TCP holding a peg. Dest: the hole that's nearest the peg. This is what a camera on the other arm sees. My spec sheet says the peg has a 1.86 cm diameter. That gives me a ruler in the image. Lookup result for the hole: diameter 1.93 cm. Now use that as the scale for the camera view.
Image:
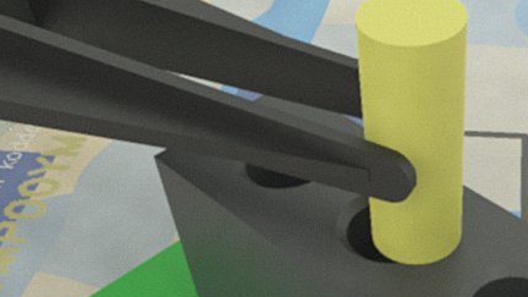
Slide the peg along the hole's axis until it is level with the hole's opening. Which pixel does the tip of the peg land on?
[416, 232]
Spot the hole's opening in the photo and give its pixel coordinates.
[391, 224]
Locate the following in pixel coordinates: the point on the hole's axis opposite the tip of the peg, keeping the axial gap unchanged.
[391, 223]
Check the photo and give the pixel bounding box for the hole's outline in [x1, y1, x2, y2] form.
[346, 194, 436, 256]
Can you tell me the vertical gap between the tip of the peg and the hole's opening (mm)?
0.2 mm
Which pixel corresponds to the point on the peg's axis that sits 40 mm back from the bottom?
[412, 67]
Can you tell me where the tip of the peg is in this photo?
[416, 232]
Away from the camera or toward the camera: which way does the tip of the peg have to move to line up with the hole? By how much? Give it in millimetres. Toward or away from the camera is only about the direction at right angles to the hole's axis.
away, 3.0 mm
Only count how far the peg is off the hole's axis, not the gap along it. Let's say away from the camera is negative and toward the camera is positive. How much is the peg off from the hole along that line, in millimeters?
+3.0 mm
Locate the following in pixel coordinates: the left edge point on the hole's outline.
[345, 225]
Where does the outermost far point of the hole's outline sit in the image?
[390, 194]
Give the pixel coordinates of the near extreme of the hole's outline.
[391, 256]
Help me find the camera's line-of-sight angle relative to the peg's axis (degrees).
46 degrees
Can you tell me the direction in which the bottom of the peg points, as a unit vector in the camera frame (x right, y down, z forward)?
[0.01, 0.68, 0.73]
